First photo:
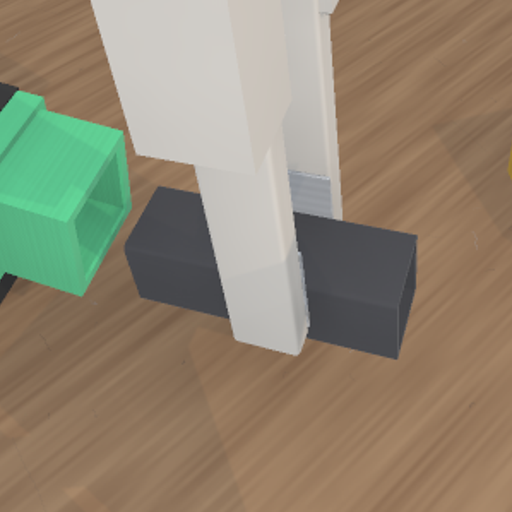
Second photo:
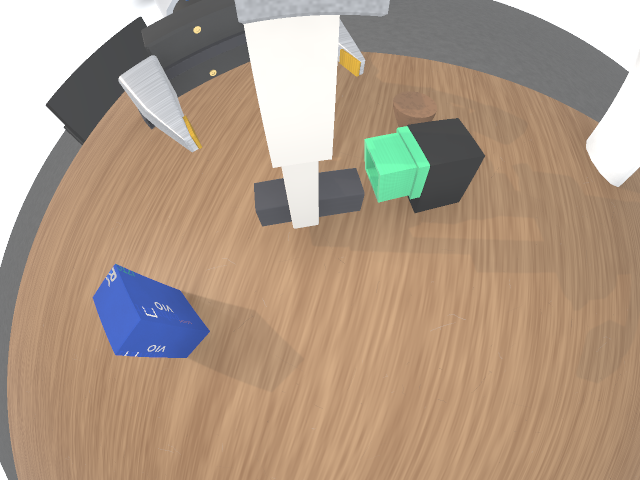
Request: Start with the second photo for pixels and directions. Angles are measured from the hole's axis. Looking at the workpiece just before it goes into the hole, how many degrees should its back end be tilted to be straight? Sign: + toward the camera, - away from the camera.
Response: -7°
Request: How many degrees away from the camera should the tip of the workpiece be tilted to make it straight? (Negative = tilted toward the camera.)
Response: -7°
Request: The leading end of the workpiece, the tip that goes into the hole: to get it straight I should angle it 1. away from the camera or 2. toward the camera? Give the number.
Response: 2
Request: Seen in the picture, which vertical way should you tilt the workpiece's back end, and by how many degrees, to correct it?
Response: Down, 6°
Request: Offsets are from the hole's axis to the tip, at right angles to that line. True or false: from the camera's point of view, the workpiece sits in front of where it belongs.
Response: False
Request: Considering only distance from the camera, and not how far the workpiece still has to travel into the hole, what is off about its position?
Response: It is too far from the camera
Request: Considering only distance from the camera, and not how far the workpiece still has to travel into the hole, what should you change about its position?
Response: Move it closer to the camera
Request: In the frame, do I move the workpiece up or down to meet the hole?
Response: up
